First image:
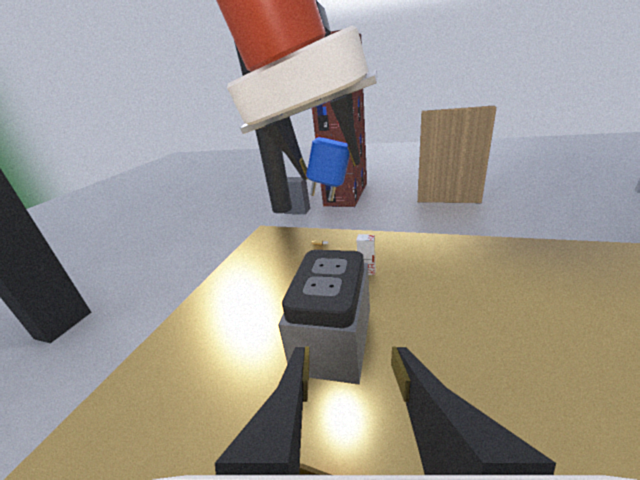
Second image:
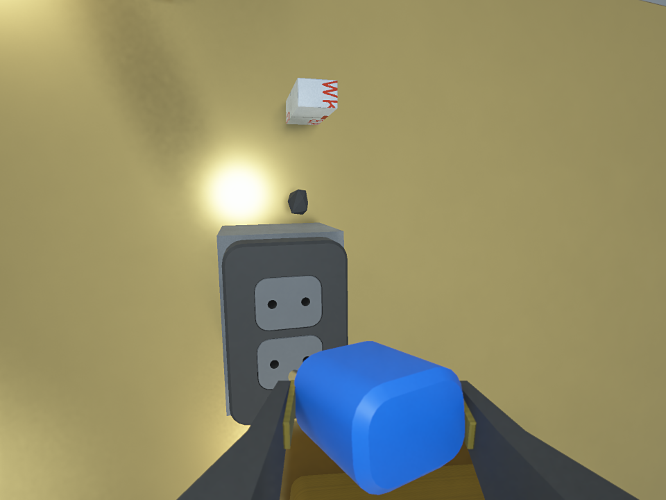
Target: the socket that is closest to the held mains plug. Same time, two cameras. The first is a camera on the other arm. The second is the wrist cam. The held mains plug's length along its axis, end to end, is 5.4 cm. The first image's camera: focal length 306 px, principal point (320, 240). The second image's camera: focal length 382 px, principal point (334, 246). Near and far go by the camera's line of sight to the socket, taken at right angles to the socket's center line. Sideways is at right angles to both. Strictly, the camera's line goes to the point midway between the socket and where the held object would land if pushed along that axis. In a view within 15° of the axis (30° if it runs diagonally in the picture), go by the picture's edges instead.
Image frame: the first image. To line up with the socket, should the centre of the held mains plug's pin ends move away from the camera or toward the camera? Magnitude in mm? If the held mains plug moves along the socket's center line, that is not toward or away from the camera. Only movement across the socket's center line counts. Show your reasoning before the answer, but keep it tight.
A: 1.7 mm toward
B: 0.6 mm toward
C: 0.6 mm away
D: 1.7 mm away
The first image: tip at (321, 198), socket at (329, 265)
The second image: tip at (317, 369), socket at (289, 303)
Let g be the gap along the axis, d the offset away from the first image's camera, and s the offset to the right in the first image
s ≈ -0.5 mm
In the first image it looks 66.8 mm out along the axis: 0.83 g + 0.56 d = 66.8
In the second image it looks 26.1 mm out along the axis: 0.3 g - 0.95 d + 0.1 s = 26.1
Solving: g = 81.7 mm, d = -1.7 mm
=> D
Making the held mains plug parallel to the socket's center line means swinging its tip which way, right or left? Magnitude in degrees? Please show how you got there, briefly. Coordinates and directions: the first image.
Tip at (321, 198)
50 mm back along its center line: (331, 146)
If it were straight, that would be at (315, 146)
The difference has a component of 16.5 px right
At about 1.1 px/mm, that's 16.5 / 1.1 = 15.0 mm
Its back end leans asin(15.0 / 50) = 17° that way, so its tip points left
=> Right, 17°
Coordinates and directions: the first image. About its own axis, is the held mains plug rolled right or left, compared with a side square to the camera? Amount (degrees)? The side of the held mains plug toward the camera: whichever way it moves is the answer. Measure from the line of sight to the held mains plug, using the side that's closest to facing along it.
Left, 10°
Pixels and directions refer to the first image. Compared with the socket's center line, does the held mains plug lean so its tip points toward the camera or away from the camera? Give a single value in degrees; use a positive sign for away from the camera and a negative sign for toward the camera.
-2
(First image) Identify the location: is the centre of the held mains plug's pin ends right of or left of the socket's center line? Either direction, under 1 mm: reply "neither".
neither
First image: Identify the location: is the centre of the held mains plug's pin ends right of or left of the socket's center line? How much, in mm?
Left, 0.5 mm
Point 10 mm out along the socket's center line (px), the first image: (328, 258)
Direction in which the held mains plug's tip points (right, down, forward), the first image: [-0.19, 0.88, 0.44]
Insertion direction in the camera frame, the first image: [0.11, 0.87, 0.49]
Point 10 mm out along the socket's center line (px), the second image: (291, 308)
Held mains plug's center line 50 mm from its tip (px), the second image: (409, 424)
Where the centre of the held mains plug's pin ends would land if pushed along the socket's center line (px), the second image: (289, 306)
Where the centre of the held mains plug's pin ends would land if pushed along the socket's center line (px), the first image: (329, 266)
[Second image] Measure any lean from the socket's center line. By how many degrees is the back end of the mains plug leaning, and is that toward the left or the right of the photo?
18°, toward the right.
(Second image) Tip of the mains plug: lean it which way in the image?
Right
